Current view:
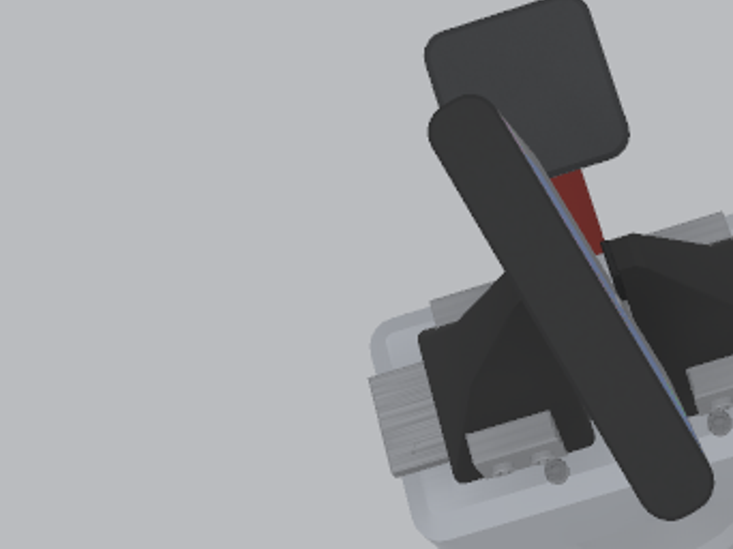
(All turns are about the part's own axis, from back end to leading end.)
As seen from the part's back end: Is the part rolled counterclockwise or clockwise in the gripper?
Clockwise
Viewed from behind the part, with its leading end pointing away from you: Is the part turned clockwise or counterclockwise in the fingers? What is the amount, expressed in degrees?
13° clockwise
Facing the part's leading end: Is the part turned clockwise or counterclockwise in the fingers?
Counterclockwise
